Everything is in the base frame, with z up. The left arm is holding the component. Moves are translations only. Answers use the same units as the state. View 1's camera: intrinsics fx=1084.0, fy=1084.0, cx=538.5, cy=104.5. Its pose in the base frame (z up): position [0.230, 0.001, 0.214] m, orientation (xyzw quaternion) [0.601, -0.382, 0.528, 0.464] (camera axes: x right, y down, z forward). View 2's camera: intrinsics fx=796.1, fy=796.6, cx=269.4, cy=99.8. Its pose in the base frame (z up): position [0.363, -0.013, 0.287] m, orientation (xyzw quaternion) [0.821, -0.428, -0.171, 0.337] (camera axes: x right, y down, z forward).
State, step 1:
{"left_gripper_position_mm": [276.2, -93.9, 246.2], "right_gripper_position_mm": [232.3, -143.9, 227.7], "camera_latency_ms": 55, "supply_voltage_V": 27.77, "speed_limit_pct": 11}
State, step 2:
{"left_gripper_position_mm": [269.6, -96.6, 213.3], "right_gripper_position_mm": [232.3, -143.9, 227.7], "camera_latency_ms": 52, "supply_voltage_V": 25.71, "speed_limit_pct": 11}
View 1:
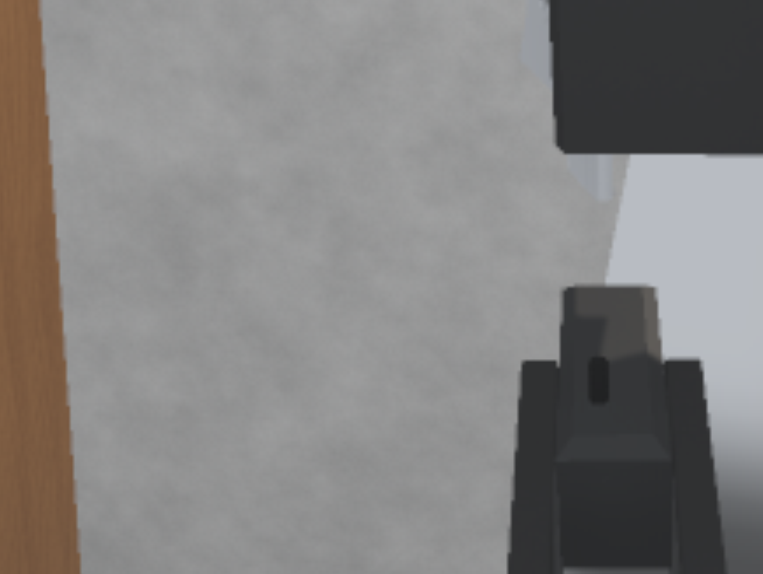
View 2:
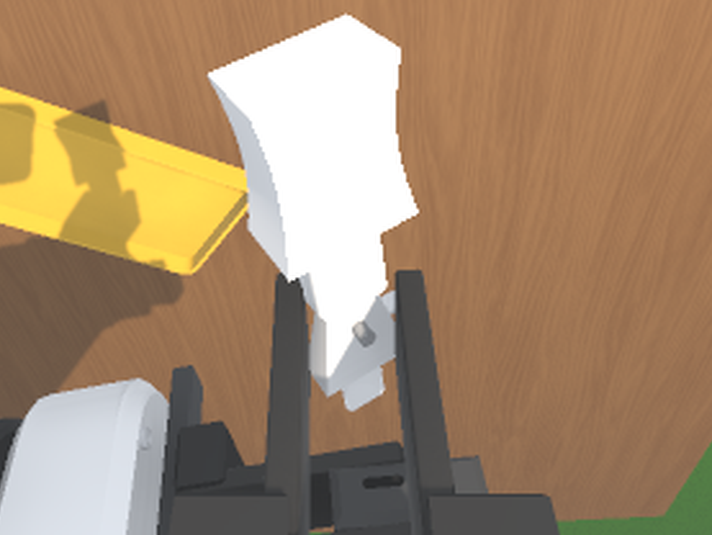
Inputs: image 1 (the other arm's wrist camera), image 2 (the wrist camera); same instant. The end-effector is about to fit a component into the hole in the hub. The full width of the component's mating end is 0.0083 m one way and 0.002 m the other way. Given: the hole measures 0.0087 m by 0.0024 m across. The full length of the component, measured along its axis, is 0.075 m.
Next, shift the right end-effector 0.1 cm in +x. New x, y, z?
[233.3, -143.9, 227.7]
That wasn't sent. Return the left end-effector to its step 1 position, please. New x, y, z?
[276.2, -93.9, 246.2]
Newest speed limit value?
11%
